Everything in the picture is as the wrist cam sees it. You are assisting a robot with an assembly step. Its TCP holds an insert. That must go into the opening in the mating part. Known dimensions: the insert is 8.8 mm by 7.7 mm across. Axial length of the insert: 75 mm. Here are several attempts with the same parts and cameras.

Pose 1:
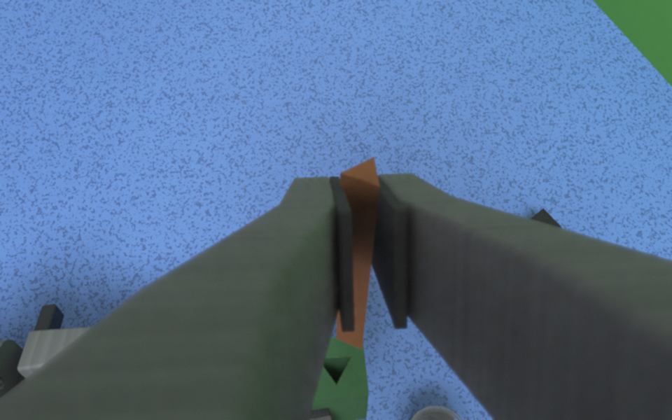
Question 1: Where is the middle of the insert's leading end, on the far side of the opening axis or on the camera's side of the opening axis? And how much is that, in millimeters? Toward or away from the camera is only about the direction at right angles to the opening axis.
far side, 5 mm
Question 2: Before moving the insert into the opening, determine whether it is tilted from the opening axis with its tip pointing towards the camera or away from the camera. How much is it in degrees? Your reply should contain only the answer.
away, 5.8°
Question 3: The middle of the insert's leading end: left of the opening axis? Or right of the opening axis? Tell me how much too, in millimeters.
right, 5 mm
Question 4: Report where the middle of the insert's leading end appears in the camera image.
(352, 337)
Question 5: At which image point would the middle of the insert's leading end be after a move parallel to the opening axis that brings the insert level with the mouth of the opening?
(351, 352)
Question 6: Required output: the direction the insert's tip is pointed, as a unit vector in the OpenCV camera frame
[-0.01, 0.65, 0.76]
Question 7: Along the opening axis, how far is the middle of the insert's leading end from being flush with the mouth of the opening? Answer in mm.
9 mm

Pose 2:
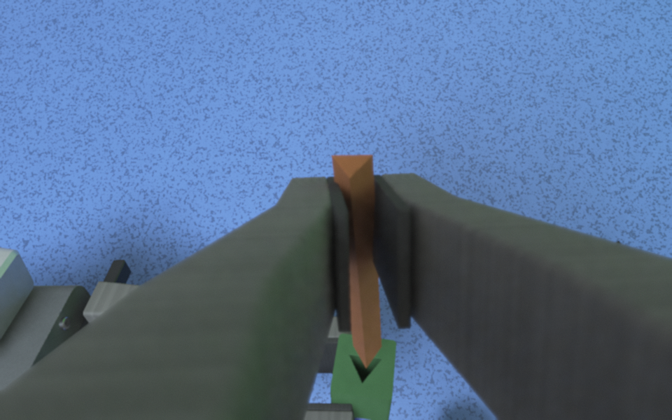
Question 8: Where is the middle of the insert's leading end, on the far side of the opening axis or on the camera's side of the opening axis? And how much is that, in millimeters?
camera's side, 3 mm
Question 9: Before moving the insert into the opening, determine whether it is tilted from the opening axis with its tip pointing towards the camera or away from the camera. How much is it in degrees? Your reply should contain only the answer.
towards, 1.0°
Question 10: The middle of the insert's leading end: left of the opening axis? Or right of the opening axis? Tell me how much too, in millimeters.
right, 1 mm
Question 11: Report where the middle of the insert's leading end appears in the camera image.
(367, 353)
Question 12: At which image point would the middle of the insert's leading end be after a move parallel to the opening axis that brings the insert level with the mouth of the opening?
(365, 372)
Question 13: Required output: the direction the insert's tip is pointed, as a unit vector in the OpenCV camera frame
[0.09, 0.73, 0.68]
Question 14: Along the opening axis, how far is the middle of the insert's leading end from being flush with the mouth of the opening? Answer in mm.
12 mm

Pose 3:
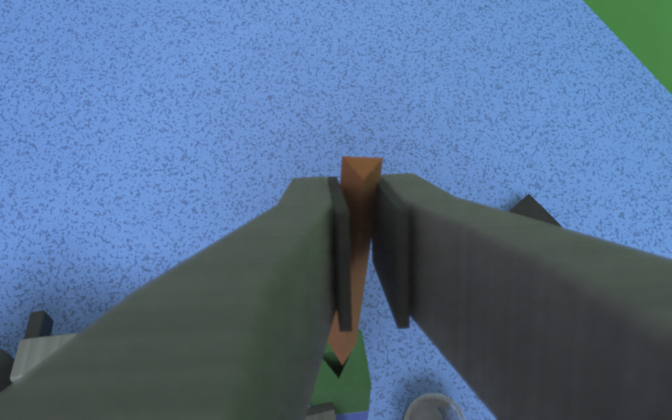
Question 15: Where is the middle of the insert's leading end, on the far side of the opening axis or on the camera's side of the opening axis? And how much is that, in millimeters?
camera's side, 1 mm
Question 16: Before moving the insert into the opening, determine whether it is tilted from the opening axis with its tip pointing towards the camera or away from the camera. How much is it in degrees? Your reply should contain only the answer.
towards, 0.3°
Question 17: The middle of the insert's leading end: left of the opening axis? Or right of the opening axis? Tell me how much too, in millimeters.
right, 2 mm
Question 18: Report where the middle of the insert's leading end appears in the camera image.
(342, 350)
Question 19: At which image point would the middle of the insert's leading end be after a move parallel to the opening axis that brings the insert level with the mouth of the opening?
(342, 363)
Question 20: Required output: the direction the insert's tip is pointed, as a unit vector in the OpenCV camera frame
[-0.05, 0.71, 0.70]
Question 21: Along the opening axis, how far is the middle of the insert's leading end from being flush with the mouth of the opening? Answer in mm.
8 mm

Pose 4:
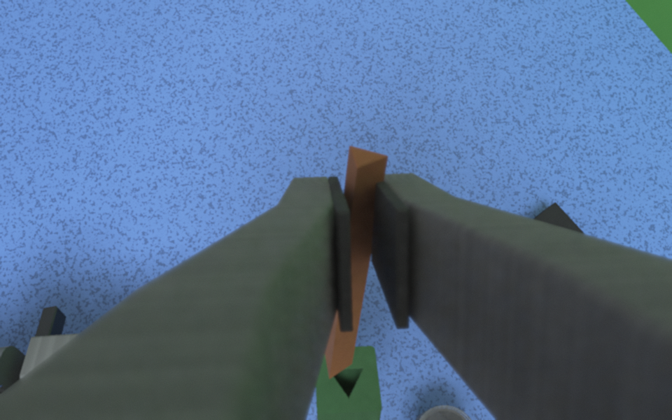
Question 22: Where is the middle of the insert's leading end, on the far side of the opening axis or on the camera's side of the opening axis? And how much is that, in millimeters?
0 mm
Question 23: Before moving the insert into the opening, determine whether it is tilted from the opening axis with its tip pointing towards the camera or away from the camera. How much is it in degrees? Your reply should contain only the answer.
towards, 8.3°
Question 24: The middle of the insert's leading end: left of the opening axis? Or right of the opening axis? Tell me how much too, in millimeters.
left, 4 mm
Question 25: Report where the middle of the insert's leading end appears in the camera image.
(335, 365)
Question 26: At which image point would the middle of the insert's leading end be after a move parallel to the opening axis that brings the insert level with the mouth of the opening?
(335, 378)
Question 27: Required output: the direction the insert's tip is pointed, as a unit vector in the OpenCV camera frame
[-0.08, 0.78, 0.62]
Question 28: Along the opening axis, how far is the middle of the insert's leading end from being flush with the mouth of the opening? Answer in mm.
8 mm

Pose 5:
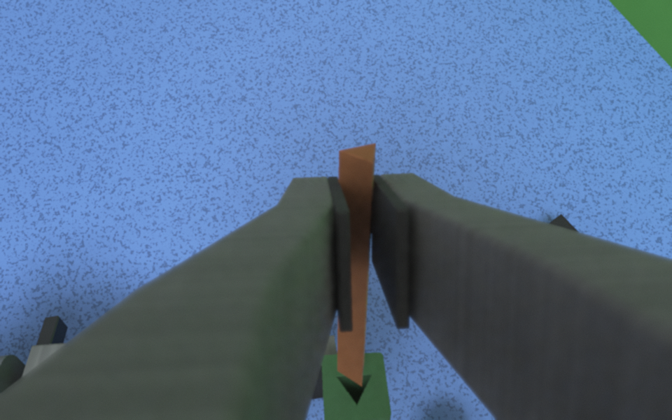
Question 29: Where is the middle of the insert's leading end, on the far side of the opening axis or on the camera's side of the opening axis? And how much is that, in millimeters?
0 mm
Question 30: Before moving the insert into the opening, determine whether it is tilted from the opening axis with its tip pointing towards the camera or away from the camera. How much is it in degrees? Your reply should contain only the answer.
towards, 8.2°
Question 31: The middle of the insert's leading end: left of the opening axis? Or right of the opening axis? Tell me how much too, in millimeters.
0 mm
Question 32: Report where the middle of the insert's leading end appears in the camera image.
(354, 373)
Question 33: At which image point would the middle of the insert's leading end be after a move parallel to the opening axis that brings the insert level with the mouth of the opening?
(353, 384)
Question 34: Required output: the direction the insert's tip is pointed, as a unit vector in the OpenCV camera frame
[0.00, 0.82, 0.58]
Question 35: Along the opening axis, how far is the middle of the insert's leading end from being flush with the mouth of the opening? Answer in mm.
7 mm
